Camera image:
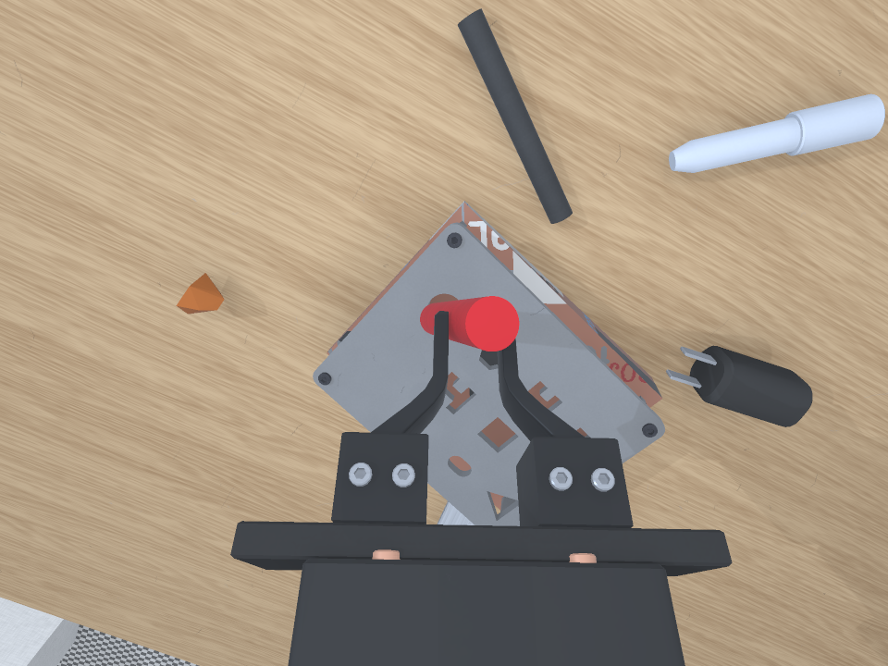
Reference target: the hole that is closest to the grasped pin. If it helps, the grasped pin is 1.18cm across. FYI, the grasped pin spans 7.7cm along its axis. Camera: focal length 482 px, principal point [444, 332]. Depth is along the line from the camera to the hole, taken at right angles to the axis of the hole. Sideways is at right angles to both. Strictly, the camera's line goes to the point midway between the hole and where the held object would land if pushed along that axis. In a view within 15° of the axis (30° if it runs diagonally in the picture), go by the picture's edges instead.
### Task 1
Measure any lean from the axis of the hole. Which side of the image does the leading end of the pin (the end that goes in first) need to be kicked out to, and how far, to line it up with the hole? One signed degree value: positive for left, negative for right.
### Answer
-8°

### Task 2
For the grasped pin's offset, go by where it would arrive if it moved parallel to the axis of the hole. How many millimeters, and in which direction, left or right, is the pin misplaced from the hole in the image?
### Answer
1.6 mm, left

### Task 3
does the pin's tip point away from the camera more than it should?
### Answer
yes

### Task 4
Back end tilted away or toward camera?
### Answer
toward
